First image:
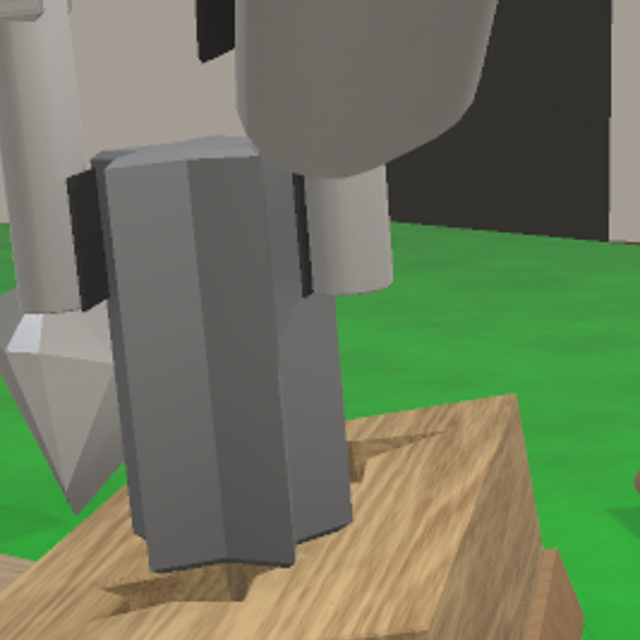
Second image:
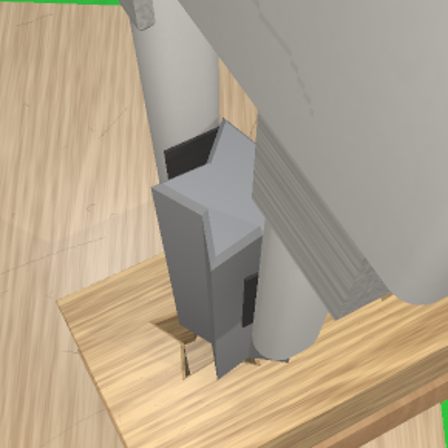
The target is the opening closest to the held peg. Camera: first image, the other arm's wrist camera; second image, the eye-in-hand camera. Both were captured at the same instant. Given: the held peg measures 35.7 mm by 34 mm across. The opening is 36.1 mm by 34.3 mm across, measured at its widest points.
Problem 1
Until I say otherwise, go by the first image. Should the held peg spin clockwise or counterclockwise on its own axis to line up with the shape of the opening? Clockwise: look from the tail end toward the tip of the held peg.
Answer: Clockwise

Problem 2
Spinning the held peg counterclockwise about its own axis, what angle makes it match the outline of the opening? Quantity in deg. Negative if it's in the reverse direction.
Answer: -4

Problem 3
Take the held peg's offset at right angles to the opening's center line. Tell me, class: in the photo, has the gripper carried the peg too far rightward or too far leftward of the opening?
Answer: It has carried it too far rightward.

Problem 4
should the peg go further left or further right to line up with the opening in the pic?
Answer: further left

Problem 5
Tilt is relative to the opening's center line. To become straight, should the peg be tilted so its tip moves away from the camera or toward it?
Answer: It should be tilted so its tip moves toward the camera.

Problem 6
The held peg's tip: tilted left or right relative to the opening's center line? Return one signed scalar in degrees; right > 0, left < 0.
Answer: -6

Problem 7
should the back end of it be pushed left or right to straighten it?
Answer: left

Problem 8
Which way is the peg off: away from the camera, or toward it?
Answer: away

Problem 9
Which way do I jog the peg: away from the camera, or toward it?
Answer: toward
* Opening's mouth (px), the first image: [192, 579]
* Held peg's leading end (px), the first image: [237, 545]
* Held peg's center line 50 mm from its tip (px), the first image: [205, 226]
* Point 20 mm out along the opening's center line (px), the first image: [165, 454]
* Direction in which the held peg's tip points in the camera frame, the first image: [0.10, 0.96, 0.27]
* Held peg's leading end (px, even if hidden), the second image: [239, 328]
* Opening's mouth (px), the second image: [212, 327]
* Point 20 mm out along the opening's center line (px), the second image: [208, 288]
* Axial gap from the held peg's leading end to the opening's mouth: 3 mm
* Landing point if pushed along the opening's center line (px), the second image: [239, 333]
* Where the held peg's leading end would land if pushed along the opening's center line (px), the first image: [240, 562]

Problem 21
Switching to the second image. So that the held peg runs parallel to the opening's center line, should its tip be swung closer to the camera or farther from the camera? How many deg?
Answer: Closer, 7°
